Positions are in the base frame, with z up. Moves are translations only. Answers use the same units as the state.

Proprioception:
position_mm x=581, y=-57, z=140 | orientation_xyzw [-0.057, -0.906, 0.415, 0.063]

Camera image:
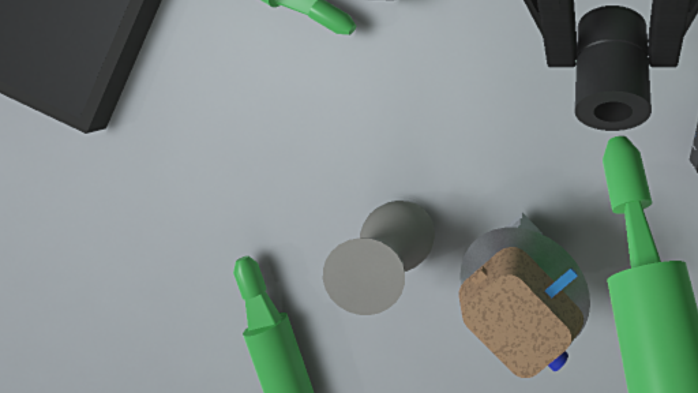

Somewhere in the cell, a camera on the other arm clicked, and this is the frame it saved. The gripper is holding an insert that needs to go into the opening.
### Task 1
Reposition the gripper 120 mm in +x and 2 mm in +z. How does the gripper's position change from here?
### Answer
x=120, y=0, z=2
